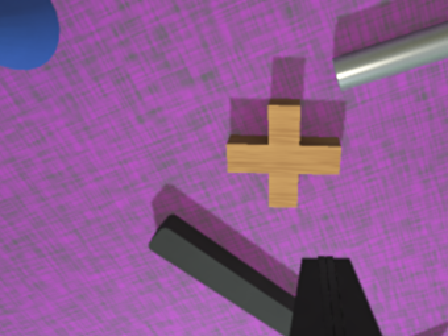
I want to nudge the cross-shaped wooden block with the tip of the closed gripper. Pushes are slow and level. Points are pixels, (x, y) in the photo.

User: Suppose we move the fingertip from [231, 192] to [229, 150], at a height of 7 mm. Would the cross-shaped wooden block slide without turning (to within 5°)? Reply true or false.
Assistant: false
